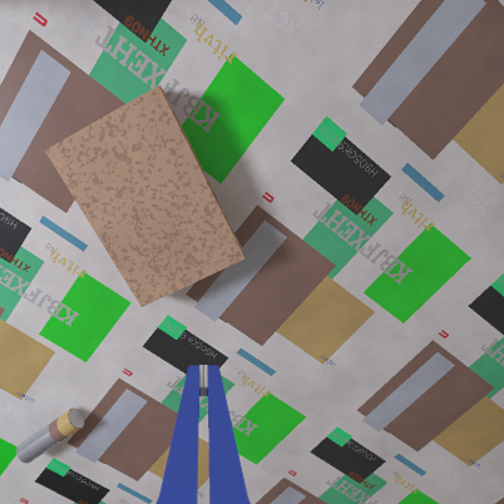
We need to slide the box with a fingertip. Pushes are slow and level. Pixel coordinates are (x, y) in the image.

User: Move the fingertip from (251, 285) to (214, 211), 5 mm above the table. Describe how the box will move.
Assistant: It slides, and turns counterclockwise by about 15° (seen from above).
